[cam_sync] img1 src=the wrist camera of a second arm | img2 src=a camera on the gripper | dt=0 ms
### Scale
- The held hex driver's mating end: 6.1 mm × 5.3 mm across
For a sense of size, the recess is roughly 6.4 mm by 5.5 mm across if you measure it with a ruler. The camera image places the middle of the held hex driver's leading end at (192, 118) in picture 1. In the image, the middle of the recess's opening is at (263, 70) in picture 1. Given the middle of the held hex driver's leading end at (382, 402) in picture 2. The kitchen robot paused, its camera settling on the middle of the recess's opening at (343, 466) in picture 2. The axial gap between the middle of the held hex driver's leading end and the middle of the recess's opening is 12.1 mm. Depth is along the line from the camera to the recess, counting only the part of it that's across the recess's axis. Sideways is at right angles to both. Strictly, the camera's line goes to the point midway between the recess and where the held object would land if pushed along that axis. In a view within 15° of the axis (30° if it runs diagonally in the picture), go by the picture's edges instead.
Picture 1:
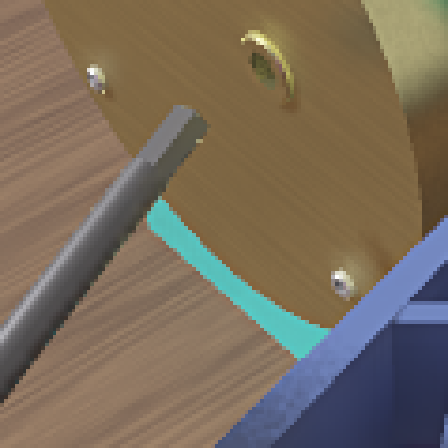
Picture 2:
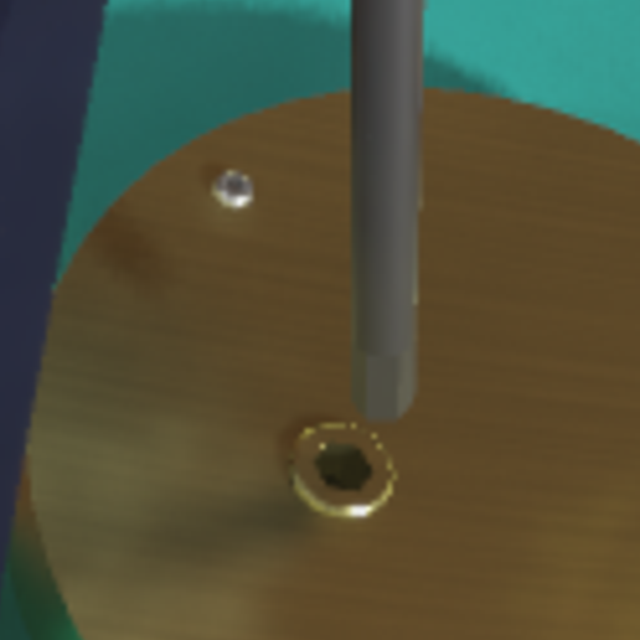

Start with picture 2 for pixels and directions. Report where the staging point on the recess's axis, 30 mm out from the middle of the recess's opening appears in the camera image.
(446, 322)
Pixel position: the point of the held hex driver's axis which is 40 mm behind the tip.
(386, 95)
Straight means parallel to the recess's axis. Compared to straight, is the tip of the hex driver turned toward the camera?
Yes
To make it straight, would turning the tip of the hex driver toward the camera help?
No
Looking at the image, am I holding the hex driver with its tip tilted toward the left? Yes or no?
No
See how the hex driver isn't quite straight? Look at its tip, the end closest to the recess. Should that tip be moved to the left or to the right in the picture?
Left
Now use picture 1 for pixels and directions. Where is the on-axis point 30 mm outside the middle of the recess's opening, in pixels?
(77, 175)
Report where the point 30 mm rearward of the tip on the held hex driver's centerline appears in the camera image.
(59, 290)
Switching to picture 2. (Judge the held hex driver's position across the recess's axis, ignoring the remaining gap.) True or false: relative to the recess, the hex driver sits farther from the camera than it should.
True
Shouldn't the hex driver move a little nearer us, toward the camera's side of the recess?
Yes
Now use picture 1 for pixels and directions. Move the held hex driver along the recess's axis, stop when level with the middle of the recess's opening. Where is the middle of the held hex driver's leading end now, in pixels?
(264, 77)
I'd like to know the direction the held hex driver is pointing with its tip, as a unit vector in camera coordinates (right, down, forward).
[0.46, -0.71, 0.53]
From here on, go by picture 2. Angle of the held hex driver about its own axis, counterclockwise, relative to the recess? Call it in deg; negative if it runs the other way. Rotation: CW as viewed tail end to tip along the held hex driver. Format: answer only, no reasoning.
-3
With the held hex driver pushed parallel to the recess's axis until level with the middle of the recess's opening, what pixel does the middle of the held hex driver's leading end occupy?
(343, 456)
